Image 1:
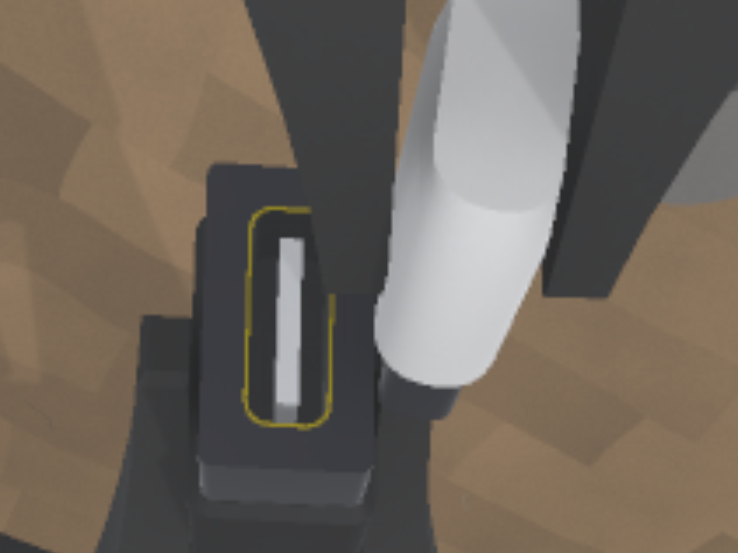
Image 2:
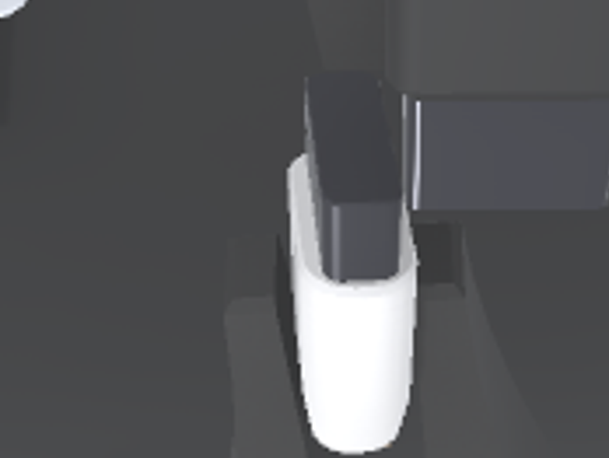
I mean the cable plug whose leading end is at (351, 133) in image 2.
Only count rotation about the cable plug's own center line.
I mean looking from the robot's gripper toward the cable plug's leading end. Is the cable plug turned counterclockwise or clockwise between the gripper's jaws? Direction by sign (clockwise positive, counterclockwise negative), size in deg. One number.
7

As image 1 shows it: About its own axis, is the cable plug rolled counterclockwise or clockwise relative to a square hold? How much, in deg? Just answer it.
7° clockwise
